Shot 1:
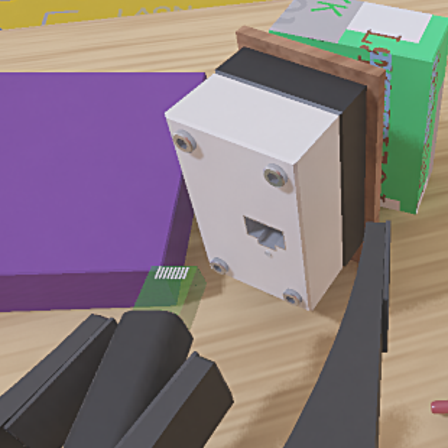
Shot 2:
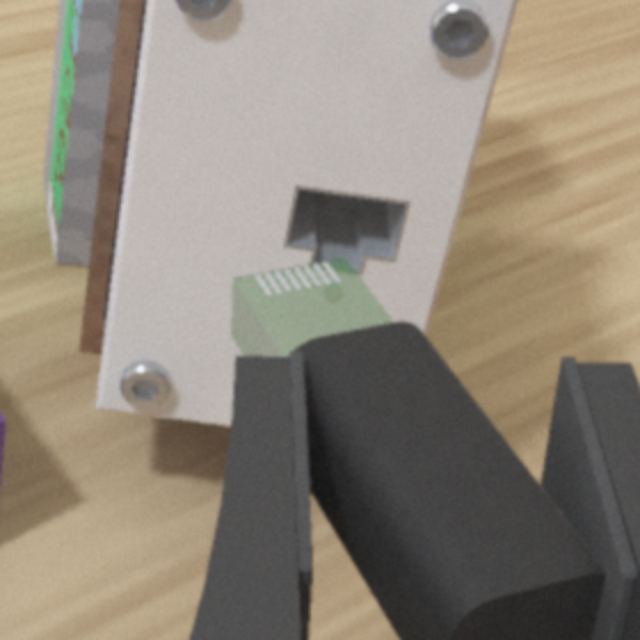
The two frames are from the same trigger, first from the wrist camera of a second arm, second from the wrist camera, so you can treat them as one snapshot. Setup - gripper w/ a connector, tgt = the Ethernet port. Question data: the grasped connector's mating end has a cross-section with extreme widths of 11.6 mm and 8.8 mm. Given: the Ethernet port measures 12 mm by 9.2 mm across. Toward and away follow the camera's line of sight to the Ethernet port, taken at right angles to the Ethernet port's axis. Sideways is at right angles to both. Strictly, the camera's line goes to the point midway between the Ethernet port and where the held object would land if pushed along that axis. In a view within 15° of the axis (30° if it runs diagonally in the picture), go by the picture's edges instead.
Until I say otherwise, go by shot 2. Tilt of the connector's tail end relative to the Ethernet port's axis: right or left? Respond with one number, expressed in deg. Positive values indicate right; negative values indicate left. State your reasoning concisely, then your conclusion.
Leading end at (287, 295)
30 mm back along its center line: (419, 489)
If it were straight, that would be at (294, 485)
The difference has a component of 125.7 px right
At about 12.12 px/mm, that's 125.7 / 12.12 = 10.4 mm
Its tail end leans asin(10.4 / 30) = 20° that way, so its leading end points left
Answer: +20
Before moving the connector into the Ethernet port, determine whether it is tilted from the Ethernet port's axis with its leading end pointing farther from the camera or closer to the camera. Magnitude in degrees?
6° closer
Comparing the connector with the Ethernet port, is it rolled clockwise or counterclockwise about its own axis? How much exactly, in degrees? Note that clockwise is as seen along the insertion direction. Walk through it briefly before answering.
Across its leading end, its midline runs from (230, 305) to (342, 284)
Matched to the Ethernet port, that would run from (231, 298) to (341, 291)
So it's rolled about 8° counterclockwise
Answer: 8° counterclockwise
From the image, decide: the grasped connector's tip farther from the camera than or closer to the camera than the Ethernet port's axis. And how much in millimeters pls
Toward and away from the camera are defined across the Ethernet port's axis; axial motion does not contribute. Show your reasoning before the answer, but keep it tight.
Shot 2: leading end at (287, 295), Ethernet port at (346, 224)
Shot 1: leading end at (179, 274), Ethernet port at (264, 232)
Let g be the gap along the axis, d the offset away from shot 2's camera, and s the offset to the right in shot 2
s ≈ -6.6 mm
In shot 2 it looks 6.1 mm out along the axis: 0.48 g + 0.88 d + 0.03 s = 6.1
In shot 1 it looks 20.8 mm out along the axis: 0.85 g + 0.36 d - 0.37 s = 20.8
Solving: g = 24.1 mm, d = -6.0 mm
Answer: 6.0 mm closer
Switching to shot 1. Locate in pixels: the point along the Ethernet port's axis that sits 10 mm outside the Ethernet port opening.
(243, 257)
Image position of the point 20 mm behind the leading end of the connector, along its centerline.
(152, 344)
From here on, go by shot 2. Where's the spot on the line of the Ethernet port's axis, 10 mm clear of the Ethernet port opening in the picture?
(350, 270)
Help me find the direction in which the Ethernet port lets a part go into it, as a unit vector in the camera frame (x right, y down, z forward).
[0.01, -0.60, 0.80]
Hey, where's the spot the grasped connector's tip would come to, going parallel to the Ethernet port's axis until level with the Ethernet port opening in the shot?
(282, 179)
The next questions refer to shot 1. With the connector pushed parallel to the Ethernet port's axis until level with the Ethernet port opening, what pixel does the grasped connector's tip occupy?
(237, 211)
